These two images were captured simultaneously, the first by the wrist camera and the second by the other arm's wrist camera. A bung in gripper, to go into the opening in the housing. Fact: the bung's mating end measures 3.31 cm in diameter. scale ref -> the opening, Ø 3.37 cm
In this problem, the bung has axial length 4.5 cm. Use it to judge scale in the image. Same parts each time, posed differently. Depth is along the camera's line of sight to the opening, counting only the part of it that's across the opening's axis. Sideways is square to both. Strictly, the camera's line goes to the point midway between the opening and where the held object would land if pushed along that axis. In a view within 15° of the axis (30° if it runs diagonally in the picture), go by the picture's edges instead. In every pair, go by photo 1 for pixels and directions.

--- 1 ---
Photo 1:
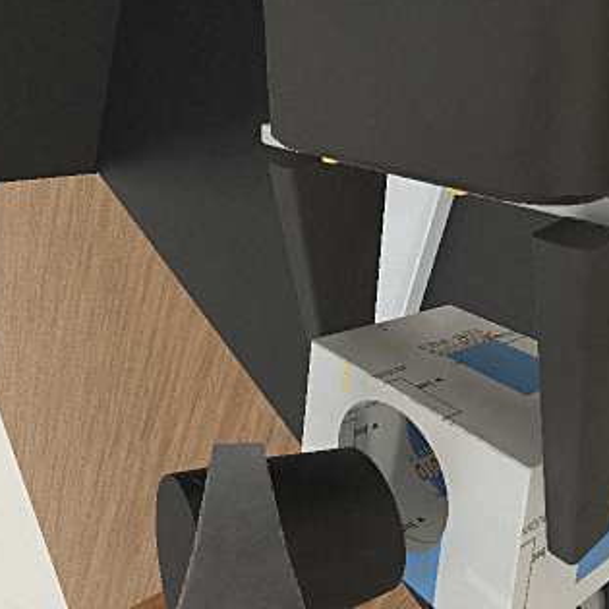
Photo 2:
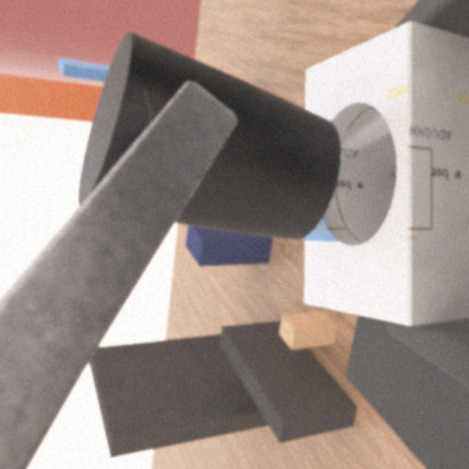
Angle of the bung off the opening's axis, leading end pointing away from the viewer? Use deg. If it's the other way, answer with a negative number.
-9

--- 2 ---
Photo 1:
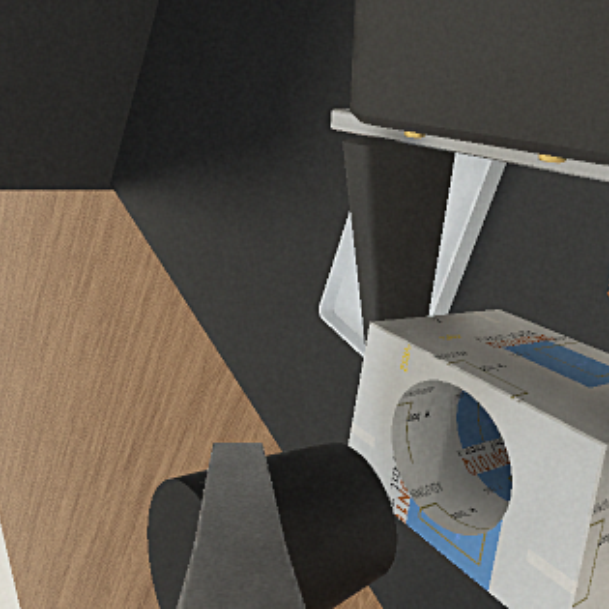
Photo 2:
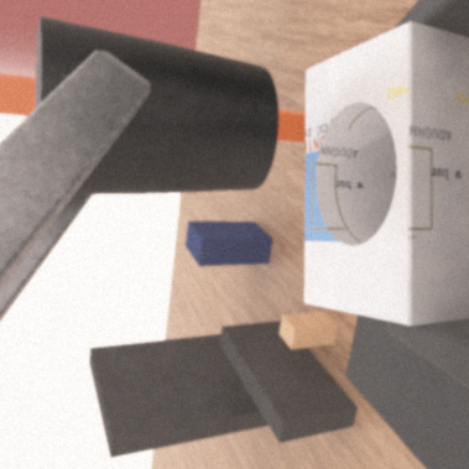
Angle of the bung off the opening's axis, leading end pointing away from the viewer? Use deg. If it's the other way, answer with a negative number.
-2

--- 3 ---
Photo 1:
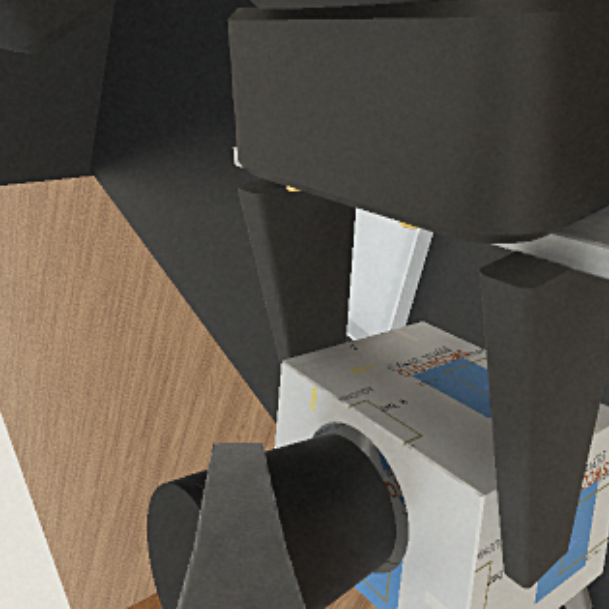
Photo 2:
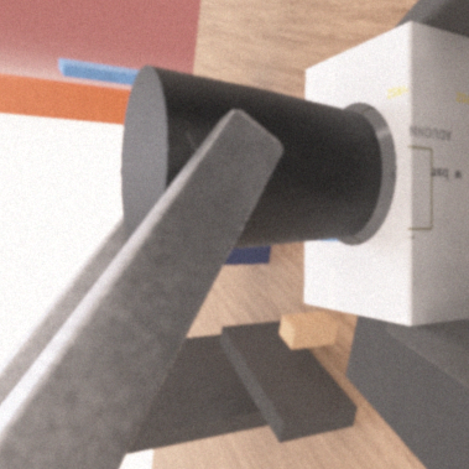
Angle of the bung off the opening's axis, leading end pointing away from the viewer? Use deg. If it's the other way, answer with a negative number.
0

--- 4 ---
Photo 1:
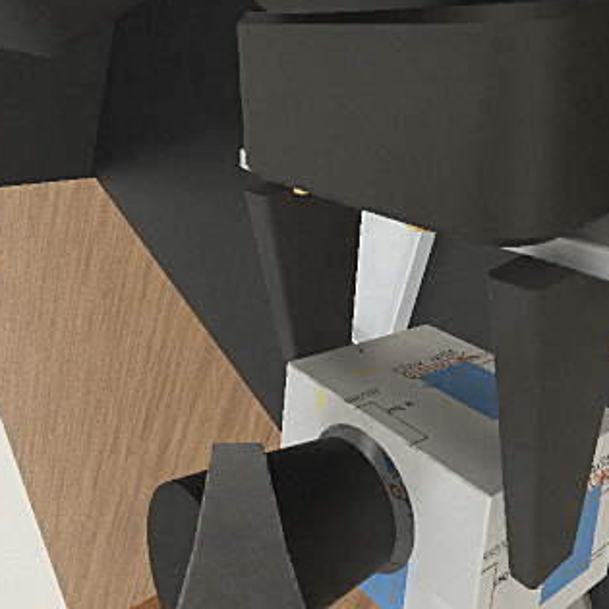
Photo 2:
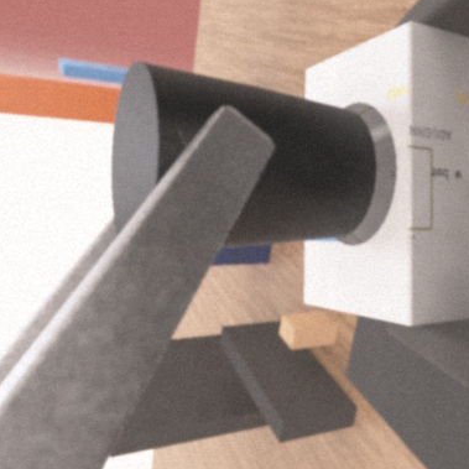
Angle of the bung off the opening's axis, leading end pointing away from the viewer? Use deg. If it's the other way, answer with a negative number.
0

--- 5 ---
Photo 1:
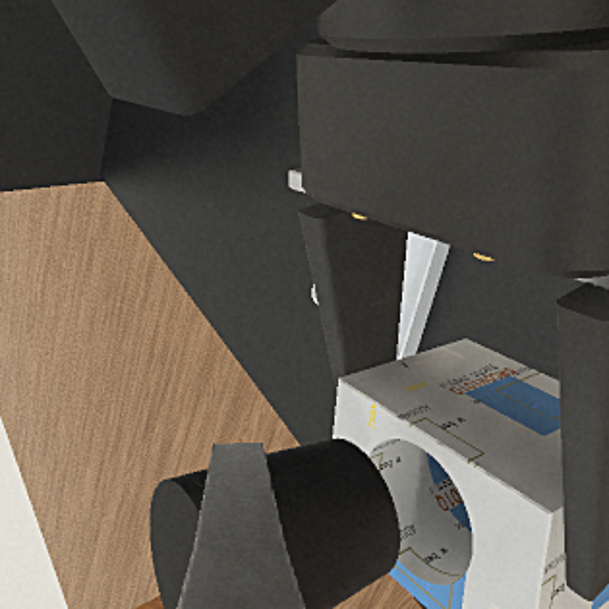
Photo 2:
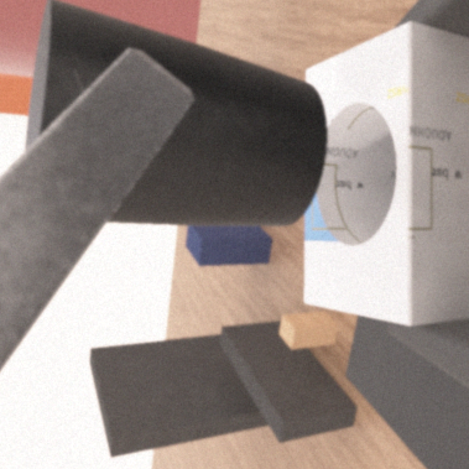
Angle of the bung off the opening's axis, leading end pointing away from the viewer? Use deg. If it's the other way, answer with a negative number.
-4

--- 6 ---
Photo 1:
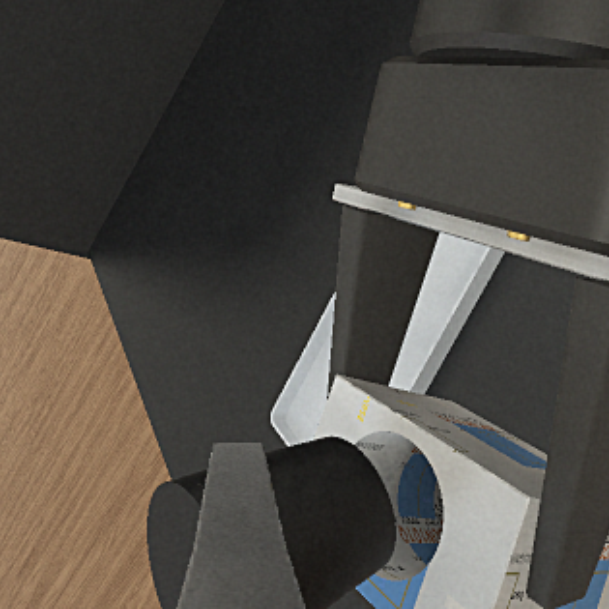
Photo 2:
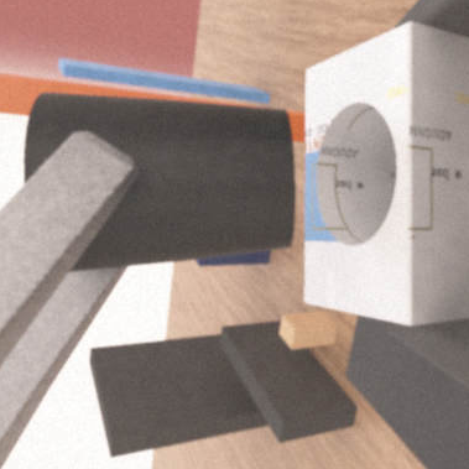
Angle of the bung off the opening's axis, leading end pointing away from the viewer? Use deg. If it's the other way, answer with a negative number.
-8
